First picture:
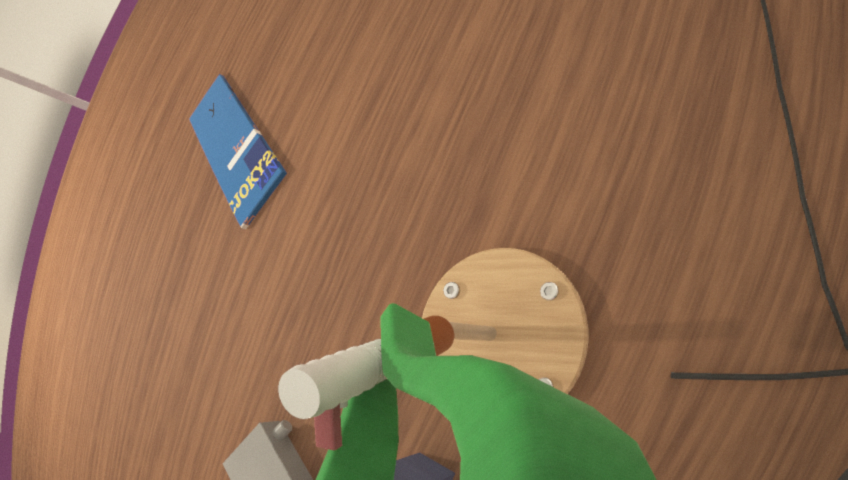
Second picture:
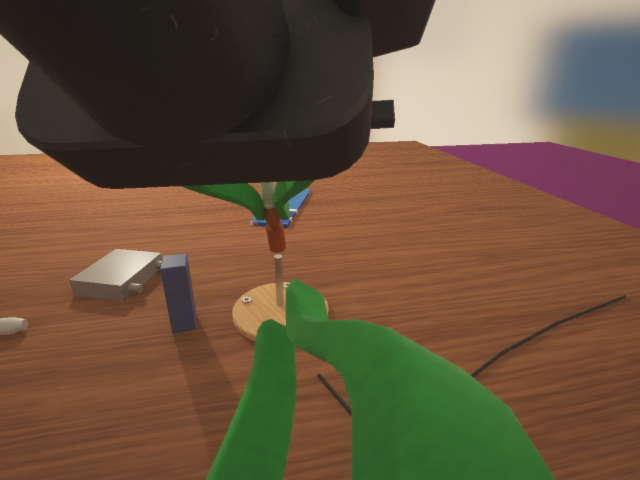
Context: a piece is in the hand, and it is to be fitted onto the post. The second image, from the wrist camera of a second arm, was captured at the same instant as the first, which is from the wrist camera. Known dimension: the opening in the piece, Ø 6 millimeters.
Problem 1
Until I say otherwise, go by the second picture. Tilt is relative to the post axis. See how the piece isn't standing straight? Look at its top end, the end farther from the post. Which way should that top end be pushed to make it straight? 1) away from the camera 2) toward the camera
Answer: 1
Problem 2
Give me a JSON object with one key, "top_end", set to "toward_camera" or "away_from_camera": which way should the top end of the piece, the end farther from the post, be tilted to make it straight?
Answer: {"top_end": "away_from_camera"}
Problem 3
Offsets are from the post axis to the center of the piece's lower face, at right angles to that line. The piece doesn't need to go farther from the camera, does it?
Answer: Yes, it does.
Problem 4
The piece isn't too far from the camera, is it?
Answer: No, it isn't.
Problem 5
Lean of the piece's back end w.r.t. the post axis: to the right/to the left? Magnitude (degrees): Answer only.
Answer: left, 5°
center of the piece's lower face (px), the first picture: [436, 334]
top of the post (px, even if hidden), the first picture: [441, 329]
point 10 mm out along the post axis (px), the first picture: [424, 328]
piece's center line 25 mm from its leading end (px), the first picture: [399, 350]
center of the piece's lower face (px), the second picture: [278, 247]
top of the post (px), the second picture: [278, 256]
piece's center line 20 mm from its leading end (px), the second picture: [273, 223]
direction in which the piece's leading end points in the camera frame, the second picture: [0.06, 0.80, 0.60]
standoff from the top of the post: 8.1 mm
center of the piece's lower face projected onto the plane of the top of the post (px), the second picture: [278, 258]
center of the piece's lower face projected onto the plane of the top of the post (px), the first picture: [449, 335]
